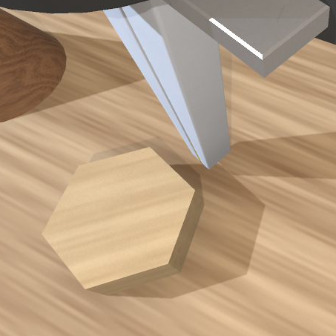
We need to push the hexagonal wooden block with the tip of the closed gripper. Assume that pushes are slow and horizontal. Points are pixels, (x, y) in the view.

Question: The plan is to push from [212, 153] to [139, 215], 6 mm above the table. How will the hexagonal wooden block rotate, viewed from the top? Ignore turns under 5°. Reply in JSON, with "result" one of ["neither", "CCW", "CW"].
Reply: {"result": "neither"}
